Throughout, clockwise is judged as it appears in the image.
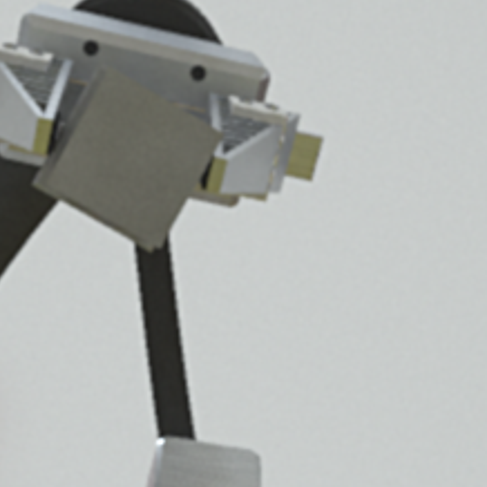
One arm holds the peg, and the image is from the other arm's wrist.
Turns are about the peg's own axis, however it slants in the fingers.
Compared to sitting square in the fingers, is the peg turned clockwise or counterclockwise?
clockwise
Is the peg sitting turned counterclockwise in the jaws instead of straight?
no
